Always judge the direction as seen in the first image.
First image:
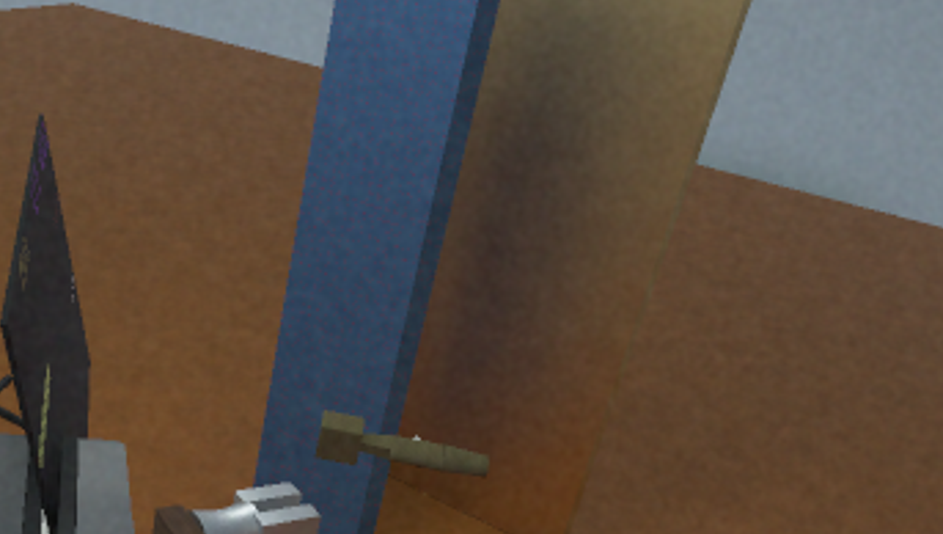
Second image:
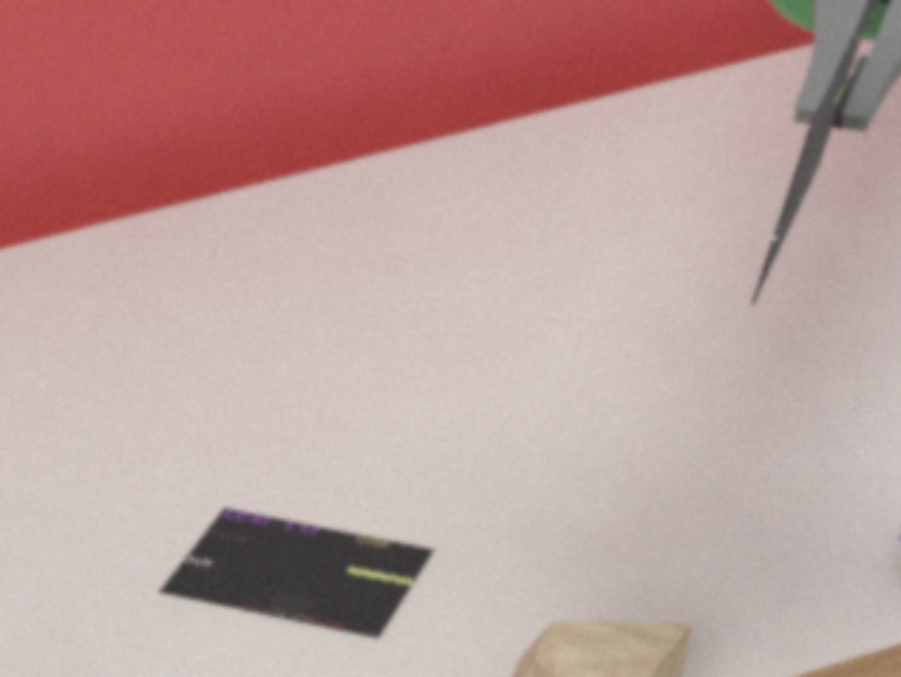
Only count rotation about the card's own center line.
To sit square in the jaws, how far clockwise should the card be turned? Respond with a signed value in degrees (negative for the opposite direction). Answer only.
13.3
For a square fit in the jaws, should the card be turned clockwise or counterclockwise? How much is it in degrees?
Clockwise, 13.3°
